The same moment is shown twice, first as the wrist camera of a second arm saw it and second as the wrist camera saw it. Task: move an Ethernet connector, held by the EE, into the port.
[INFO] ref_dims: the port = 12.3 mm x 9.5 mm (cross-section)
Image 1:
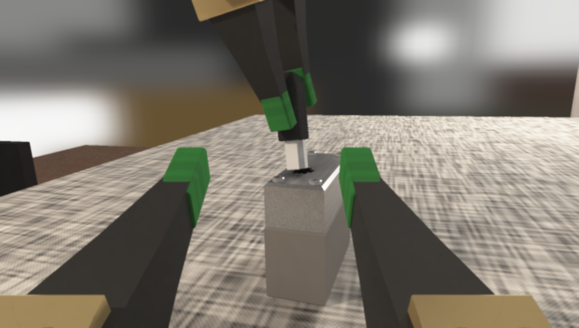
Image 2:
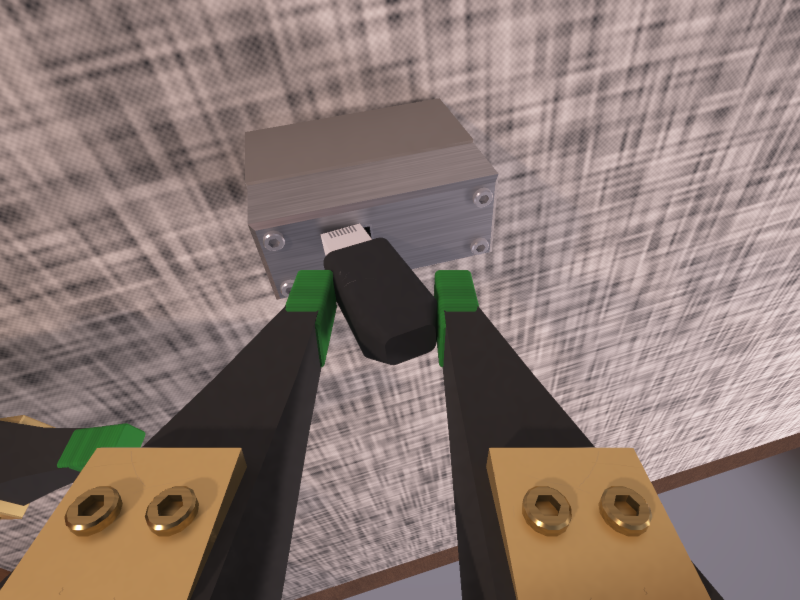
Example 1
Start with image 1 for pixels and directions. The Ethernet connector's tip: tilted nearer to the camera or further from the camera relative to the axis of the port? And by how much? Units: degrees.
11° nearer

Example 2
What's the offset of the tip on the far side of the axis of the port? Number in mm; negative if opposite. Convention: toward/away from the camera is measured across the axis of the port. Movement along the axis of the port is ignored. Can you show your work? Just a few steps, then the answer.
Image 1: tip at [296, 168], port at [302, 170]
Image 2: tip at [342, 238], port at [350, 240]
Let g be the gap along the axis, d the offset away from image 1's camera, and s the offset to the right in image 1
s ≈ -2.9 mm
In image 1 it looks 1.0 mm out along the axis: 0.97 g + 0.25 d = 1.0
In image 2 it looks -2.2 mm across the axis (right is positive): 0.97 d + 0.23 s = -2.2
Solving: g = 1.4 mm, d = -1.6 mm
So: -1.6

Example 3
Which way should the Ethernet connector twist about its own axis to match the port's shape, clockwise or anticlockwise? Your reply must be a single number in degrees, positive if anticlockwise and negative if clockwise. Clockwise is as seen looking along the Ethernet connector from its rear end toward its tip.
1

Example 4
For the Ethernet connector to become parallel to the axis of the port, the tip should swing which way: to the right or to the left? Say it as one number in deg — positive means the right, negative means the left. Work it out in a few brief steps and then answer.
Tip at [296, 168]
30 mm back along its center line: [291, 111]
If it were straight, that would be at [295, 111]
The difference has a component of 4.6 px to the left
At about 1.95 px/mm, that's 4.6 / 1.95 = 2.4 mm
Its rear end leans asin(2.4 / 30) = 5° that way, so its tip points to the right
So: -5
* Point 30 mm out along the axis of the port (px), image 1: [301, 113]
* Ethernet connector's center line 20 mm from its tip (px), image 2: [364, 273]
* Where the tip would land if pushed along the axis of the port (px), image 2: [341, 235]
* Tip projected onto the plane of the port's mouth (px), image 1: [296, 171]

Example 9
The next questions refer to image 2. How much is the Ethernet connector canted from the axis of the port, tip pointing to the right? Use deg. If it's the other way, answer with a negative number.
-10

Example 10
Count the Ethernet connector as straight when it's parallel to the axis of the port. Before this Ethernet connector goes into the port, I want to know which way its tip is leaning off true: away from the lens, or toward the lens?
Away from the lens

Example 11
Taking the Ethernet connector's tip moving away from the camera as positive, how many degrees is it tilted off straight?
7°
